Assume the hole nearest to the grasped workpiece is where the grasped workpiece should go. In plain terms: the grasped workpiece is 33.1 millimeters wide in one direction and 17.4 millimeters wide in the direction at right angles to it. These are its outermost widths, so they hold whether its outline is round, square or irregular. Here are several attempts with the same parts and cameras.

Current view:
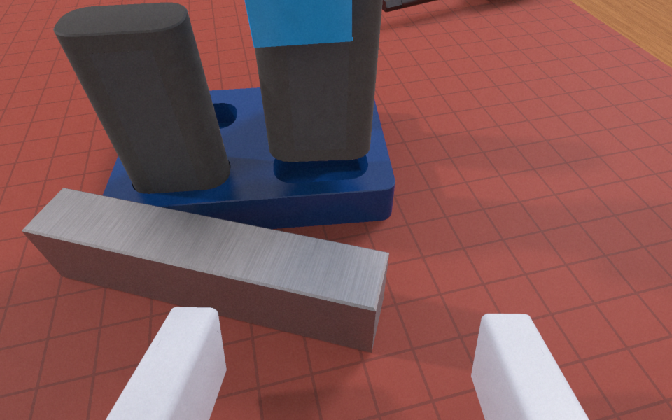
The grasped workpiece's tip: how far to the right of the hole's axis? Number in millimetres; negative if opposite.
0

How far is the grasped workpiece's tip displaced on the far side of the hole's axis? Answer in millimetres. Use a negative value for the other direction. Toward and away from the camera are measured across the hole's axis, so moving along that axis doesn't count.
-5

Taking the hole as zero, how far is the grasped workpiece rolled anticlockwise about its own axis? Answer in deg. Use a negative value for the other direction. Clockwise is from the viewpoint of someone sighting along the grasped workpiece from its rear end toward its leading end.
-1

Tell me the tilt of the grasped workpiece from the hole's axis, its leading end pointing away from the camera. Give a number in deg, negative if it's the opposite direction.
+1
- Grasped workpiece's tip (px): [319, 143]
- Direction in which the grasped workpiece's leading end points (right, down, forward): [-0.01, 0.66, 0.75]

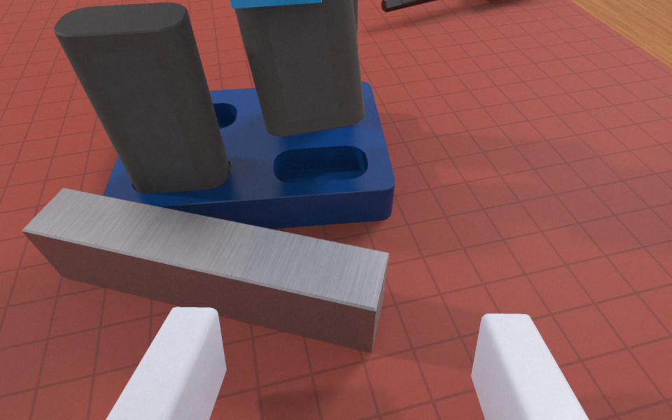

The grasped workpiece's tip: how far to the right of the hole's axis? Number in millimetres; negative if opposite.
-1

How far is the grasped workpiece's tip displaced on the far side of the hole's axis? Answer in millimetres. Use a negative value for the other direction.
+3

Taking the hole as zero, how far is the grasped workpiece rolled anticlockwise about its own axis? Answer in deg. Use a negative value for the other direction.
0

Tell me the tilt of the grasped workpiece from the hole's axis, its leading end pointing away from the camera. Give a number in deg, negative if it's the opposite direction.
-10
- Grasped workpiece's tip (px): [315, 120]
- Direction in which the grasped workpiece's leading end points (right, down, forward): [0.14, 0.78, 0.61]

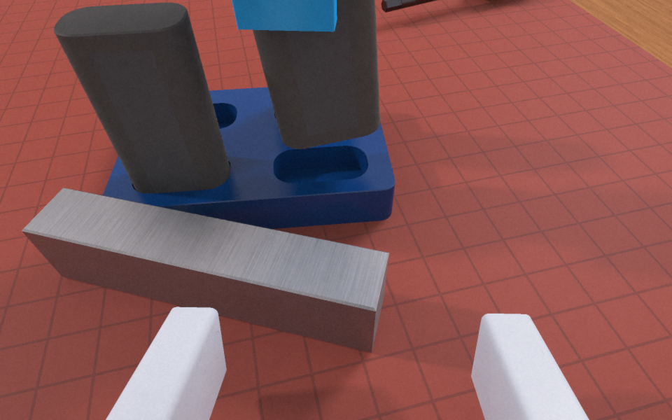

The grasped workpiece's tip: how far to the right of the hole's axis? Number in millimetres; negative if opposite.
+4

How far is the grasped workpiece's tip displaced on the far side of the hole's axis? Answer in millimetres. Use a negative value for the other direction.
0

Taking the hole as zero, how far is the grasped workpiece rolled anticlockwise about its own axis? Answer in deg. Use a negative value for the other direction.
+5

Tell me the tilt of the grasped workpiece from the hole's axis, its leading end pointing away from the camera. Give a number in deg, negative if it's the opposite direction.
+1
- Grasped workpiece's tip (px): [330, 126]
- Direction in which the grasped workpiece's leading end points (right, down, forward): [0.11, 0.65, 0.75]

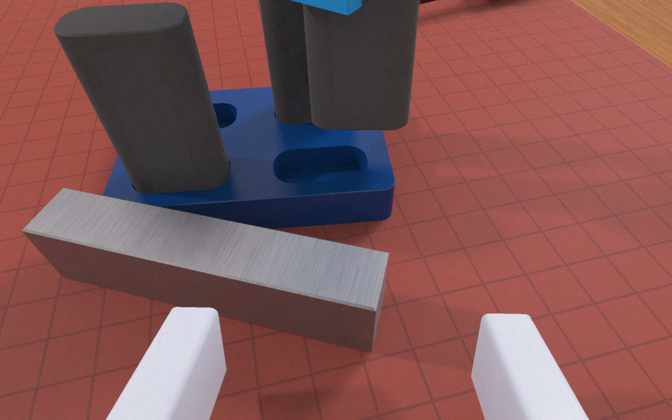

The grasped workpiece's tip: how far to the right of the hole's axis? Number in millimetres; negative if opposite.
+14

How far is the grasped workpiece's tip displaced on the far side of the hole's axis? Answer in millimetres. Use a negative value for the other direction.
+7

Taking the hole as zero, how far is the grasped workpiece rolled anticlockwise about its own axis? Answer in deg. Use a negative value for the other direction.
-9

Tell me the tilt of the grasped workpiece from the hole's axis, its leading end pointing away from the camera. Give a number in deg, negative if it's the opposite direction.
-6
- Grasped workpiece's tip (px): [360, 117]
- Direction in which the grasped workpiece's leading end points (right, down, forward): [0.03, 0.75, 0.66]

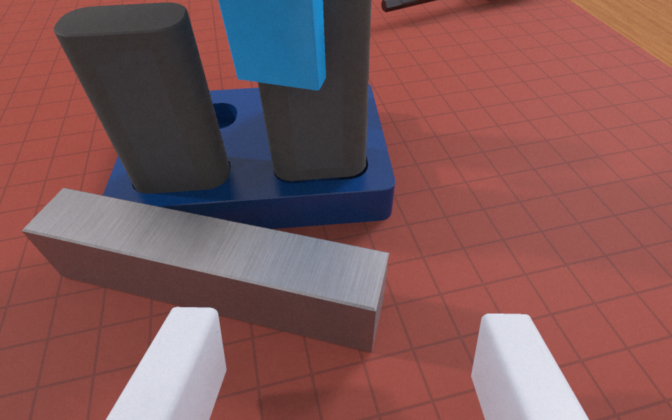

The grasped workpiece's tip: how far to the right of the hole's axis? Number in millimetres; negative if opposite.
0

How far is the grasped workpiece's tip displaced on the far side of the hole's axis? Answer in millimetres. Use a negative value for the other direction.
0

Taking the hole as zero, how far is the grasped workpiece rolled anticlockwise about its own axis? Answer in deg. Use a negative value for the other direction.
0

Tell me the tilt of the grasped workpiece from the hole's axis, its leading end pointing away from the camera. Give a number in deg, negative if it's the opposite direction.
0
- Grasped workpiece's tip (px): [319, 162]
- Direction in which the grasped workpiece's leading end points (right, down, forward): [0.03, 0.67, 0.74]

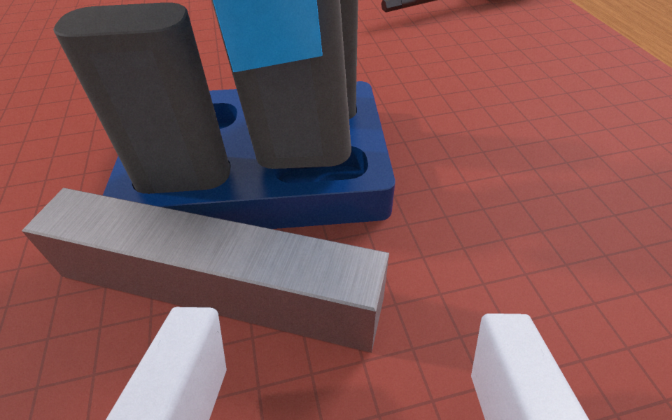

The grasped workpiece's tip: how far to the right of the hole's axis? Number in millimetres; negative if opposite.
-6

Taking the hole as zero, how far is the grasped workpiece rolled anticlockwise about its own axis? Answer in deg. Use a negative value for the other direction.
-7

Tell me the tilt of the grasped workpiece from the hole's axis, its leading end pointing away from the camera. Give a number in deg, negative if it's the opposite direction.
-2
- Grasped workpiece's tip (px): [303, 152]
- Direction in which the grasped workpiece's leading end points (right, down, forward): [0.08, 0.69, 0.72]

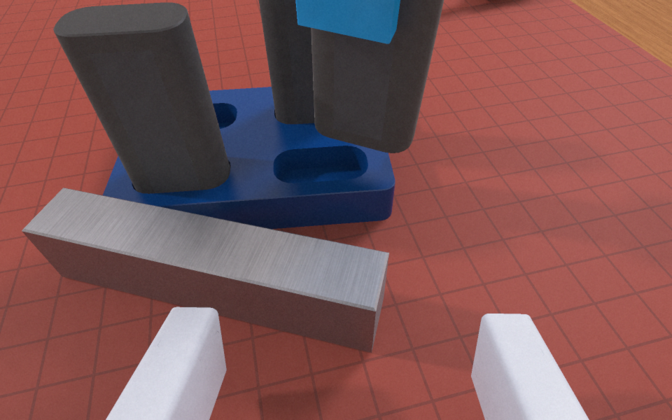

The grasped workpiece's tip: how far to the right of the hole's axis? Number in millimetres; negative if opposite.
+15

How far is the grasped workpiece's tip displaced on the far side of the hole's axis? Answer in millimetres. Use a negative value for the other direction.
0

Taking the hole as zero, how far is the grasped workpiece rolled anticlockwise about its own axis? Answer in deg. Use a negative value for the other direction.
-24

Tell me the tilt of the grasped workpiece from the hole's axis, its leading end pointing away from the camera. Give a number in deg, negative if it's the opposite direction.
+6
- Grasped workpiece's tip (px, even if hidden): [364, 128]
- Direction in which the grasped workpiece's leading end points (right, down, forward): [-0.01, 0.59, 0.81]

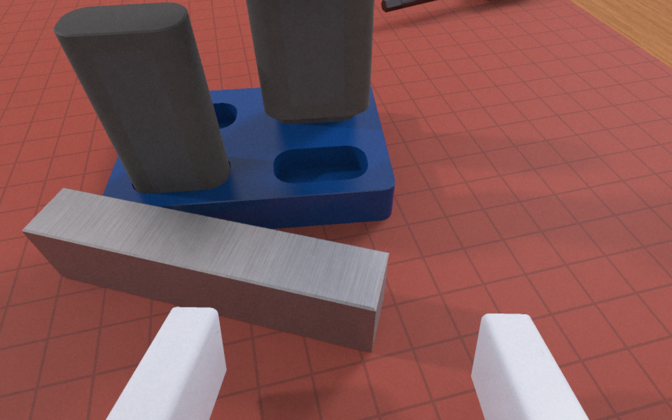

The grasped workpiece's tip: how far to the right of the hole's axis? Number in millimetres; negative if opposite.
0

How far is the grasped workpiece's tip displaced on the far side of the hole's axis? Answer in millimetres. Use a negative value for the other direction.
0

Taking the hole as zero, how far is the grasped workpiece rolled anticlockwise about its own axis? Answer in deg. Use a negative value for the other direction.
0

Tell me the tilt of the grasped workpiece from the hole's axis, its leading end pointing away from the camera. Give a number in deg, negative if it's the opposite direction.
0
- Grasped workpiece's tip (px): [316, 102]
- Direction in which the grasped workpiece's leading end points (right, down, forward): [0.02, 0.67, 0.74]
